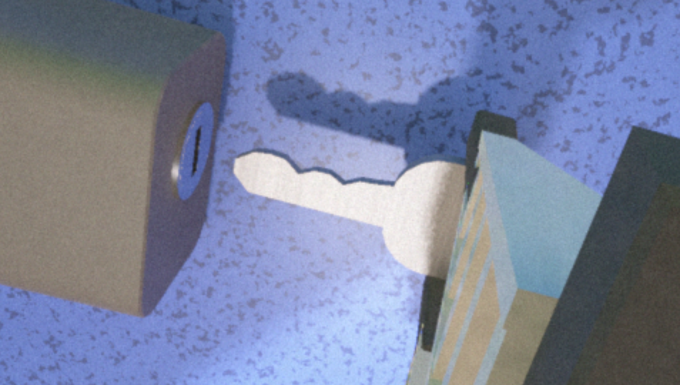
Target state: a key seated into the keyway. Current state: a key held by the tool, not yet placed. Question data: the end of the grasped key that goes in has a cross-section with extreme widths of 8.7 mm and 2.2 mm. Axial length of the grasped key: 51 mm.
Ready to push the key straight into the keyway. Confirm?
Yes. It's lined up and straight, so push it straight in.
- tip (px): [236, 163]
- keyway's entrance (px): [196, 151]
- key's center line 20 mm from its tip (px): [348, 192]
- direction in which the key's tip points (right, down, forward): [-0.96, -0.25, -0.09]
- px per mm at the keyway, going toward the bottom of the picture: 5.8
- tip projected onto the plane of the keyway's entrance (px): [196, 152]
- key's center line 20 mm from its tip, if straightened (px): [348, 192]
